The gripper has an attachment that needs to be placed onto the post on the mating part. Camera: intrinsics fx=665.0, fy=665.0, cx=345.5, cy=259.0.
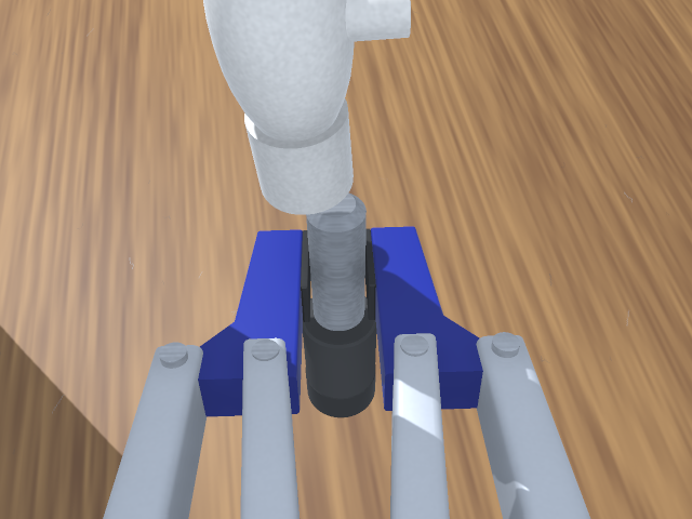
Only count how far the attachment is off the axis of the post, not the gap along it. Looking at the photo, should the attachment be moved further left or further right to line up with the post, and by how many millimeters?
Further right, 5 mm

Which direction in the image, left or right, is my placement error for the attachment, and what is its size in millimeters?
Left, 5 mm

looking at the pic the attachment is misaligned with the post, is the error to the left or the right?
to the left

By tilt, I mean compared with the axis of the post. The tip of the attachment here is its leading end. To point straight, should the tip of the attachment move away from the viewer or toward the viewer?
toward

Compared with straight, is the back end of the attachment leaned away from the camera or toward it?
Toward the camera

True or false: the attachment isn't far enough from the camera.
True

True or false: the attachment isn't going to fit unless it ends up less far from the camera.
False

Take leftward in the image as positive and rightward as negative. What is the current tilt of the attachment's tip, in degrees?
-3.3°

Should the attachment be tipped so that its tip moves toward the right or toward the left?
Its tip should move toward the left.

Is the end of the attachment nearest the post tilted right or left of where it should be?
right
